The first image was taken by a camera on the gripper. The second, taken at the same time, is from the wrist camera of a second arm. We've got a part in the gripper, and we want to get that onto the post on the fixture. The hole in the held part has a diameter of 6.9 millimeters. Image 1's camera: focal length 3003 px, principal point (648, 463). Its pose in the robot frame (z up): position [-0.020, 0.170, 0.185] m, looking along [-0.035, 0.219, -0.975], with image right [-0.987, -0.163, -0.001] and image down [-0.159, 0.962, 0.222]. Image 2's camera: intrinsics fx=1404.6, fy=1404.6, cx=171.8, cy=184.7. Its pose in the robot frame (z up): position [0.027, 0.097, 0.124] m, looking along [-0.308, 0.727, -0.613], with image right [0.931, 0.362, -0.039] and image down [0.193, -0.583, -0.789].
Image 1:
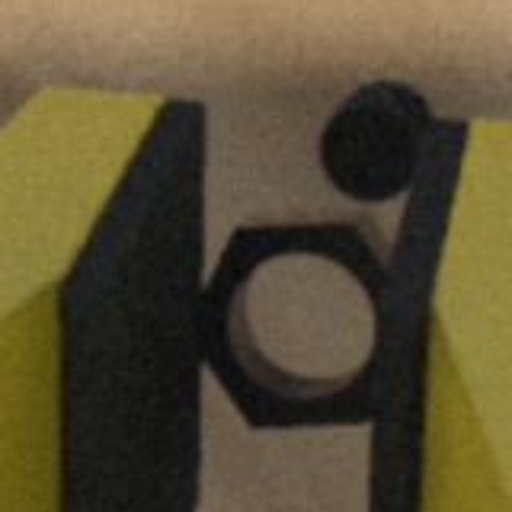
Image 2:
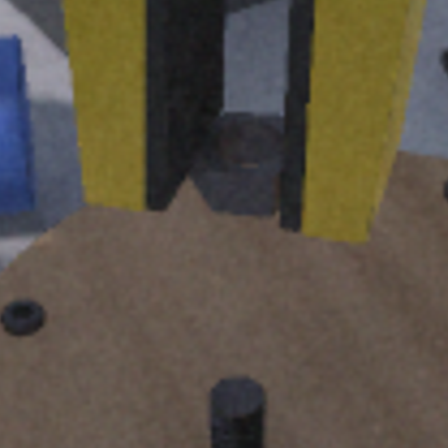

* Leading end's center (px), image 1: (316, 308)
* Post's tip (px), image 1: (369, 152)
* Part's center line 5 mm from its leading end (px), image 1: (301, 326)
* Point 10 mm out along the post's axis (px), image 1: (352, 174)
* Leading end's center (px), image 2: (247, 185)
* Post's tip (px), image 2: (237, 394)
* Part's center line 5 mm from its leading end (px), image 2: (249, 143)
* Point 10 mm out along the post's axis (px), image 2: (236, 324)
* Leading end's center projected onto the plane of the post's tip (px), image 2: (249, 363)
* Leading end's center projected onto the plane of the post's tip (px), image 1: (363, 235)
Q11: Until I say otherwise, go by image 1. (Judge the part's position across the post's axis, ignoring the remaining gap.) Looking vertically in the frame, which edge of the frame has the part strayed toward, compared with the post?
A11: The bottom edge
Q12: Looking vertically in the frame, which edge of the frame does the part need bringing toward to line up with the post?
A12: The top edge
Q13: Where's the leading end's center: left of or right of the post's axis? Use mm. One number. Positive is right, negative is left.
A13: -0.5
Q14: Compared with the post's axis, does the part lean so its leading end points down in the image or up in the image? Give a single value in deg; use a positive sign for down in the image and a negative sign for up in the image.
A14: 0.4
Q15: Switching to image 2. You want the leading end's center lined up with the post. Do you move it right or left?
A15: Left
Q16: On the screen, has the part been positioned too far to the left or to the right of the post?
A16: It has been positioned too far to the right.
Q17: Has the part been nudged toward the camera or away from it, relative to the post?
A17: Away from it
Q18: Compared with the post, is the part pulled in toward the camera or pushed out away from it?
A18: Pushed out
